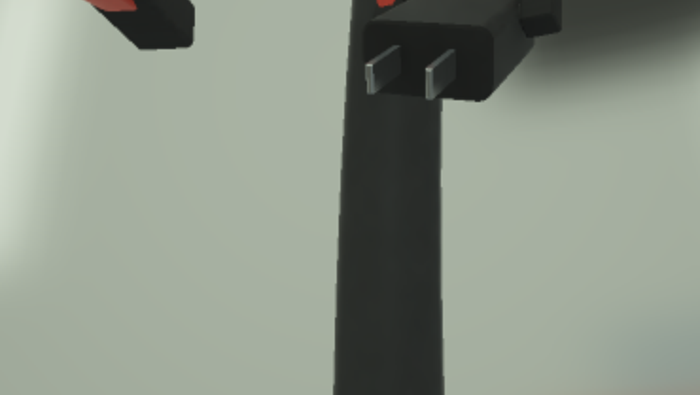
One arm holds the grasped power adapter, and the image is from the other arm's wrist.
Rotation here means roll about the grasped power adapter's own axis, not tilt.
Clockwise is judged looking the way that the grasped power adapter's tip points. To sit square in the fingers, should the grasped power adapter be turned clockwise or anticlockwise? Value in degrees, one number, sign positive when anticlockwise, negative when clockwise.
-15
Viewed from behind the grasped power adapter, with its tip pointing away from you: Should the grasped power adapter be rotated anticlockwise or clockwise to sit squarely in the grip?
clockwise
